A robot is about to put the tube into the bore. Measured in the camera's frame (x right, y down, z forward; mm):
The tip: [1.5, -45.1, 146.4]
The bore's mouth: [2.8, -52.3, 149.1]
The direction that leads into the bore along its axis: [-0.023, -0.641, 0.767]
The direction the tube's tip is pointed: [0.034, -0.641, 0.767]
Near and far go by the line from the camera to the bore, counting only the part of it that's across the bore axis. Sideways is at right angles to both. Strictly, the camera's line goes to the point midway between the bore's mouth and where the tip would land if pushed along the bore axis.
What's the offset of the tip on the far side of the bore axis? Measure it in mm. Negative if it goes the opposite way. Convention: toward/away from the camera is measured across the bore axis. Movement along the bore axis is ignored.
3.6

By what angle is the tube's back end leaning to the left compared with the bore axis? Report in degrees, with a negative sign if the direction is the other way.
3.2

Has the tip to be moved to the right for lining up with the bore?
Yes
